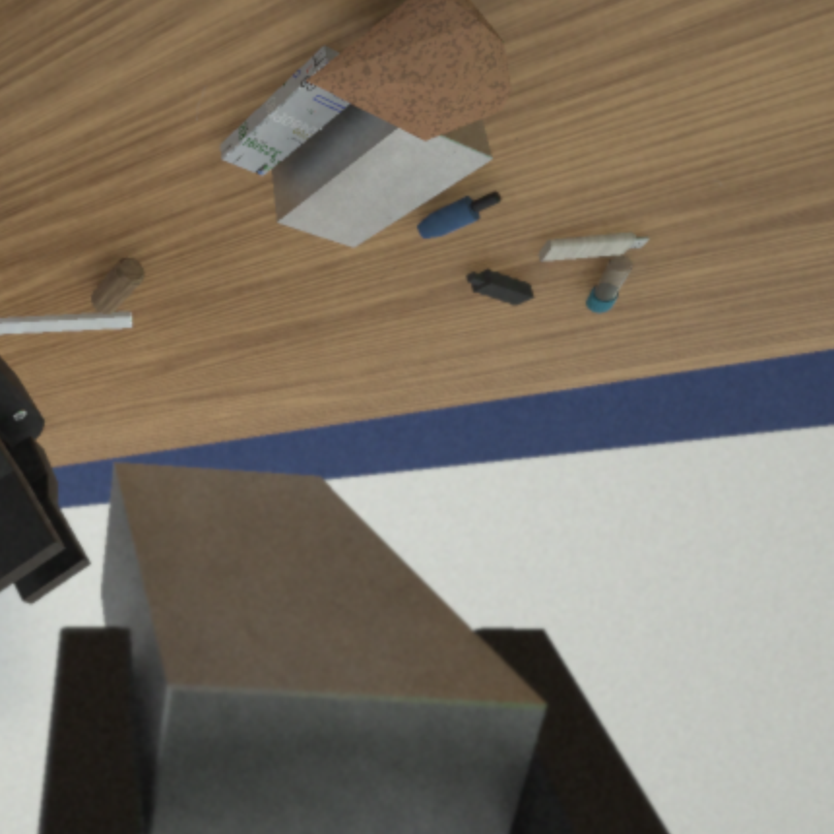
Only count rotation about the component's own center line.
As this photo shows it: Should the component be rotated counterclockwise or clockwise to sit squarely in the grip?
counterclockwise

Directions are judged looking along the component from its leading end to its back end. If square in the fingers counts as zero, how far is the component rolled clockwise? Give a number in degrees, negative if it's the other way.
-5

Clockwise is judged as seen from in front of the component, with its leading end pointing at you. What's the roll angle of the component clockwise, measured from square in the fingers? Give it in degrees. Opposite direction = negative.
-5
